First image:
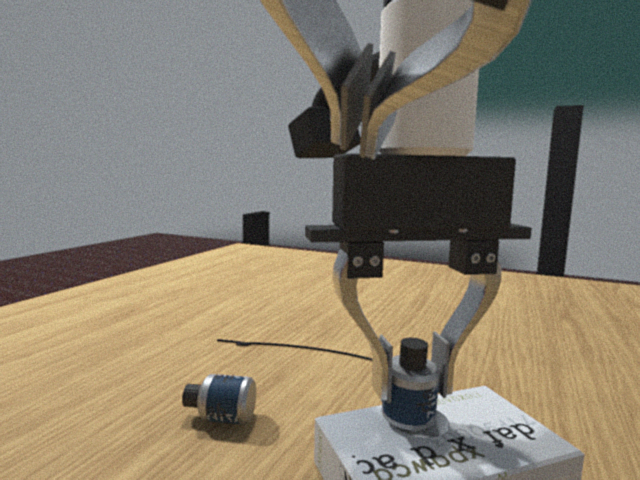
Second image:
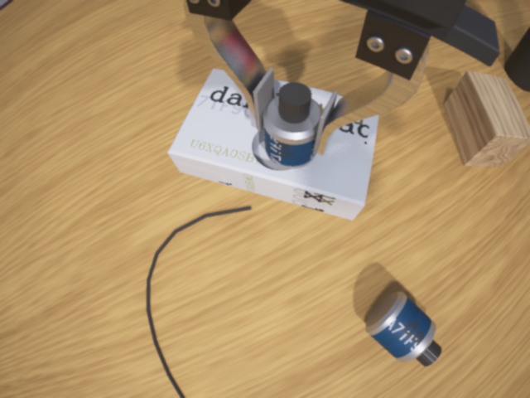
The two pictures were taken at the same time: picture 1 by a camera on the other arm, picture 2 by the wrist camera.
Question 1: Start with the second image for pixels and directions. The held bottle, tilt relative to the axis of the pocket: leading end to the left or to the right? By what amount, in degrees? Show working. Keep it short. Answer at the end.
Leading end at (290,147)
30 mm back along its center line: (293,111)
If it were straight, that would be at (293,113)
The difference has a component of 0.3 px to the right
At about 2.26 px/mm, that's 0.3 / 2.26 = 0.1 mm
Its top leans asin(0.1 / 30) = 0° that way
=> 0 degrees

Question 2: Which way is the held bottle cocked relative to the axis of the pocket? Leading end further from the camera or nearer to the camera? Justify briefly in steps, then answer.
Leading end at (290,147)
30 mm back along its center line: (293,111)
If it were straight, that would be at (293,113)
The difference has a component of 2.1 px further from the camera
At about 1.76 px/mm, that's 2.1 / 1.76 = 1.2 mm
Its top leans asin(1.2 / 30) = 2° that way, so its leading end points nearer to the camera
=> Nearer

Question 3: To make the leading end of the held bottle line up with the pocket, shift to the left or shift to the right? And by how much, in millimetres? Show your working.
Leading end at (290,147), pocket at (280,145)
Gap along the axis ≈ 2.0 mm
Pushed straight in, it lands at (290,149)
Its miss has a component of 10.9 px to the right
Scale that way ≈ 1.86 px/mm
Offset = 10.9 / 1.86 = 5.9 mm
=> 5.9 mm left

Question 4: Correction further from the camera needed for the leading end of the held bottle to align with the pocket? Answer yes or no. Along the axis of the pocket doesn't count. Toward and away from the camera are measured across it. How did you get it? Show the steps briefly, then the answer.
The second image: leading end at (290,147), pocket at (280,145)
The first image: leading end at (408,417), pocket at (419,419)
Let g be the gap along the axis, d the offset away from the second image's camera, and s the offset to the right in the second image
s ≈ 5.8 mm
In the second image it looks -1.2 mm out along the axis: 0.52 g + 0.85 d - 0.03 s = -1.2
In the first image it looks 0.4 mm out along the axis: 0.86 g - 0.34 d - 0.38 s = 0.4
Solving: g = 2.1 mm, d = -2.5 mm
=> Yes
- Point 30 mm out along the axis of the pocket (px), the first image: (422,366)
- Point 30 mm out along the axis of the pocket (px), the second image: (280,111)
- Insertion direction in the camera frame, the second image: [0.04, 0.36, 0.93]
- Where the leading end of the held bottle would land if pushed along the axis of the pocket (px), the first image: (407,420)

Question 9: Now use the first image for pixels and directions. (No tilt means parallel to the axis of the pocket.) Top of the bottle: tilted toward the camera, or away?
Toward

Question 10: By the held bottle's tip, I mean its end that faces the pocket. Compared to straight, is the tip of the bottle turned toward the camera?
No
